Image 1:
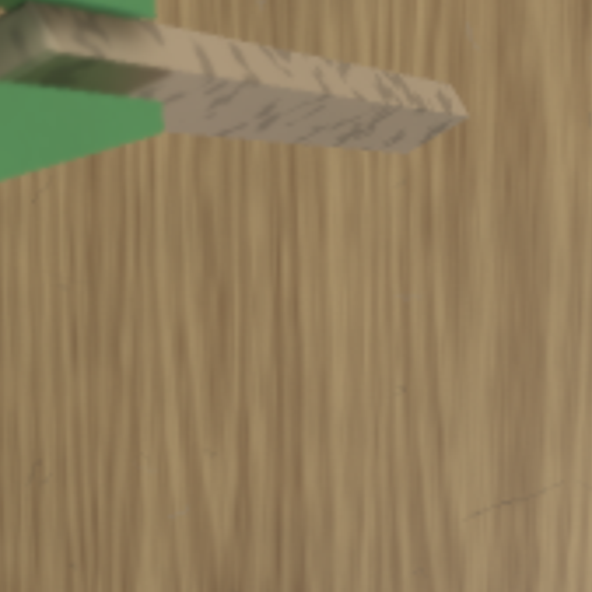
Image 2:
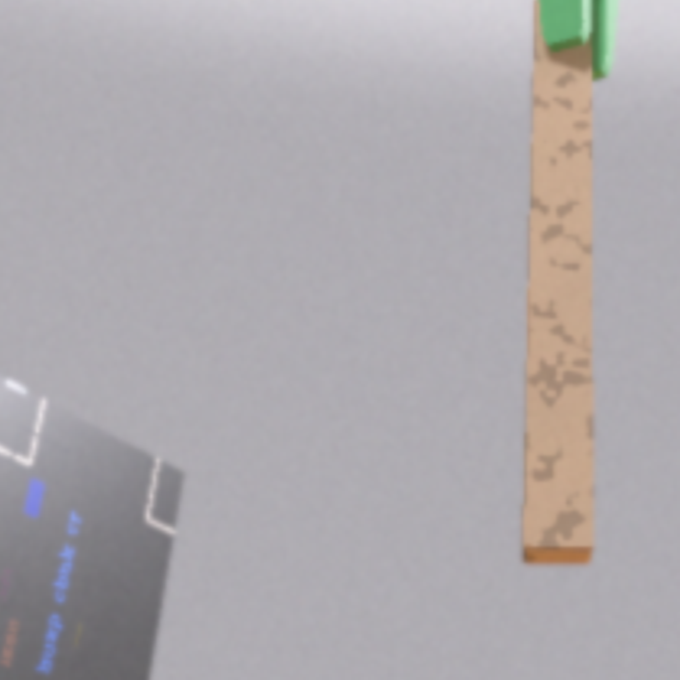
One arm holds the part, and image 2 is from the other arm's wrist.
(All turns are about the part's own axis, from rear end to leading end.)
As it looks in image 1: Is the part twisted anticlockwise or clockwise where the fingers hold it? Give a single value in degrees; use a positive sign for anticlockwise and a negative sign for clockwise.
27

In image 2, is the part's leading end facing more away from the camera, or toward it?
Toward

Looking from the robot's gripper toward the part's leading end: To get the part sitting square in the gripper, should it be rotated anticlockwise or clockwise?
Clockwise

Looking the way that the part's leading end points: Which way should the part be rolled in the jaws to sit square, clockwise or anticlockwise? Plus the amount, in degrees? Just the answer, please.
Clockwise, 27°
